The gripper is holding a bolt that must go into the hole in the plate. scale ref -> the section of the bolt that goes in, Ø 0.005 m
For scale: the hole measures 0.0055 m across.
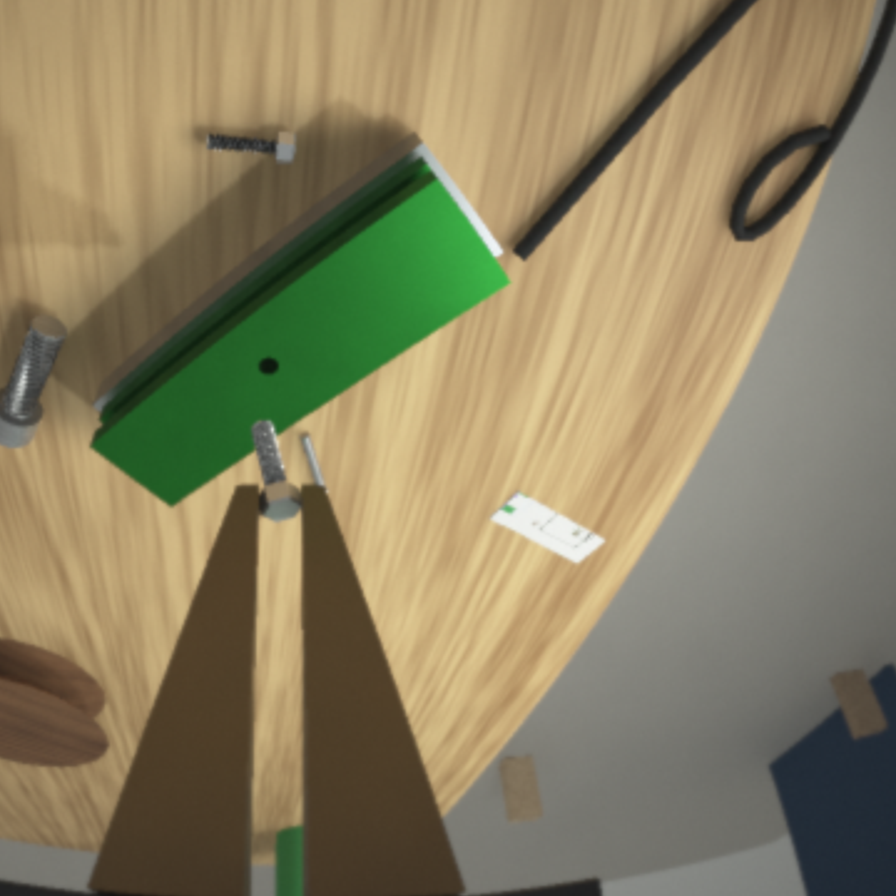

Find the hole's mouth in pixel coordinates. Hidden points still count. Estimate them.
(268, 366)
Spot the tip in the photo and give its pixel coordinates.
(261, 427)
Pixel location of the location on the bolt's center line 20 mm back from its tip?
(280, 500)
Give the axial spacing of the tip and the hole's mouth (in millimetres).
31.2 mm
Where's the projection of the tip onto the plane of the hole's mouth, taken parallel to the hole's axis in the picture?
(264, 352)
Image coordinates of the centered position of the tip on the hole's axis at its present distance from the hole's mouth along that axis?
(266, 442)
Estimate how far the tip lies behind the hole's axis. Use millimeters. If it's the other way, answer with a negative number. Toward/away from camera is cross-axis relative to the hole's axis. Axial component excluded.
-4.1
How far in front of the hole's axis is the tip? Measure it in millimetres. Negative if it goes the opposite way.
4.1
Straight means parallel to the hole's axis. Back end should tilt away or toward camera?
toward
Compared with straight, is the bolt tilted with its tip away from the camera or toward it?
It's tilted with its tip toward the camera.
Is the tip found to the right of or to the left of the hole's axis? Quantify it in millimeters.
left, 1.1 mm
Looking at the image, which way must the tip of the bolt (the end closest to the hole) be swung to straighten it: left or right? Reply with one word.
right
